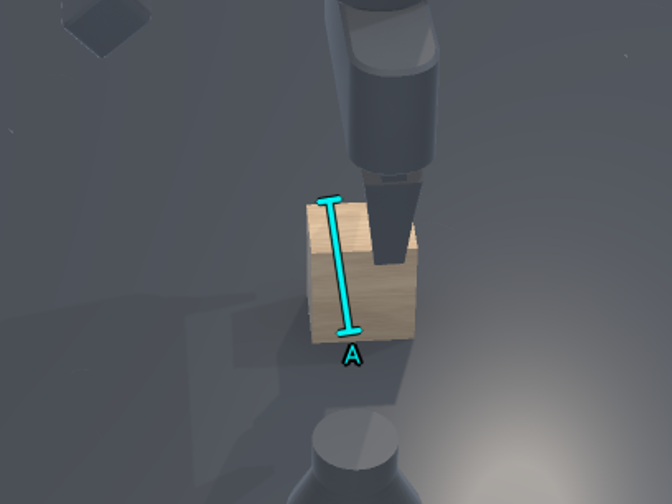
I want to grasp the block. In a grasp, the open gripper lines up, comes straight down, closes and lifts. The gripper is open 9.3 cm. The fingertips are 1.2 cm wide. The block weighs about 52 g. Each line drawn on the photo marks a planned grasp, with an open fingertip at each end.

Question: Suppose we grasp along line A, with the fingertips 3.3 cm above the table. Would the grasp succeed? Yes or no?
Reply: Yes
